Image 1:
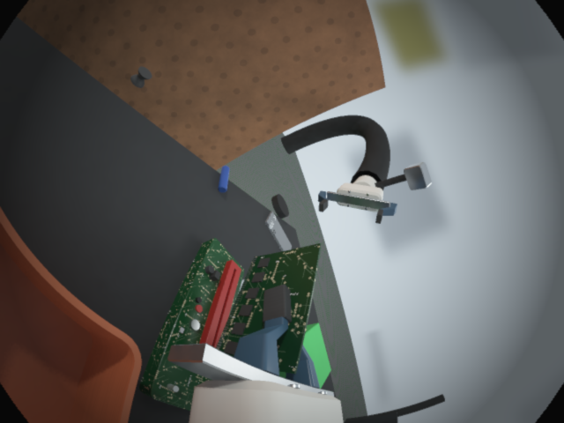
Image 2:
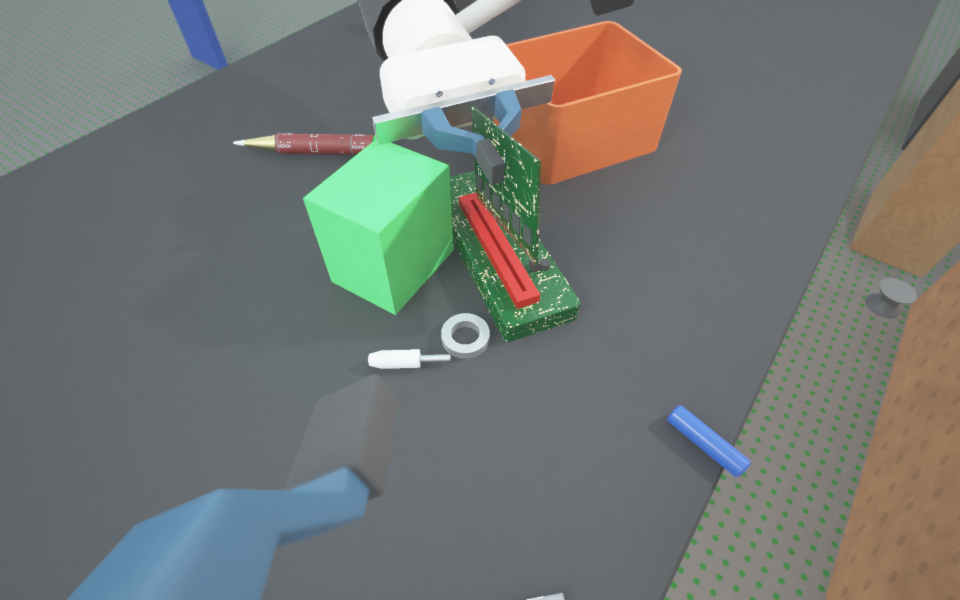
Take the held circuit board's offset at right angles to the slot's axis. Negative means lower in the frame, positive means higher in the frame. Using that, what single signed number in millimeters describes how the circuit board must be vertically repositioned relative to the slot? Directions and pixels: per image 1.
-5.1 mm
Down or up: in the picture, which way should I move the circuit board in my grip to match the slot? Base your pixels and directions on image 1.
down
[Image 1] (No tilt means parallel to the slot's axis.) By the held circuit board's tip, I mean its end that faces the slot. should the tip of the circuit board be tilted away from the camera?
no
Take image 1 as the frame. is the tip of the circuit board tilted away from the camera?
yes
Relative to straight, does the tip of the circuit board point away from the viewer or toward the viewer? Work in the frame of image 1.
away
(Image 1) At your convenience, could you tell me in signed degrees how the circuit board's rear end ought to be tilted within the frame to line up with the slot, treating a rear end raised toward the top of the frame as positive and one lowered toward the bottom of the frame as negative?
+9°
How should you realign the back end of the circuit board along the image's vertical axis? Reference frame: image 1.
Tilt it up
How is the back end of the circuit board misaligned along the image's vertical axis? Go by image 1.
Tilted down
